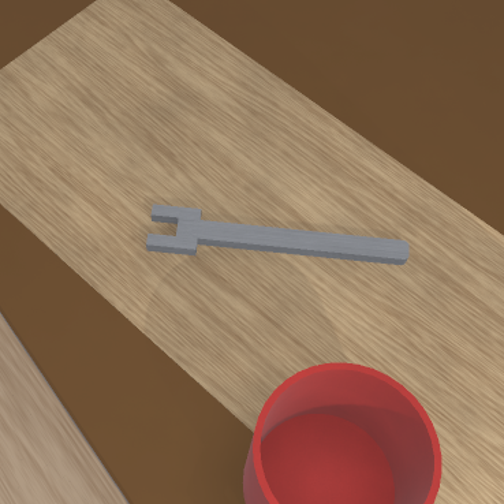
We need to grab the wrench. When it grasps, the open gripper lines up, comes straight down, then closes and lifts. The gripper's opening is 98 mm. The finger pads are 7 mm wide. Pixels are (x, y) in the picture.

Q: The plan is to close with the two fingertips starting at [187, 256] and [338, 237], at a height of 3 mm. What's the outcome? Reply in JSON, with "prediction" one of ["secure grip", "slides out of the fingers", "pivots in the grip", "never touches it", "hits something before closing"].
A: {"prediction": "hits something before closing"}
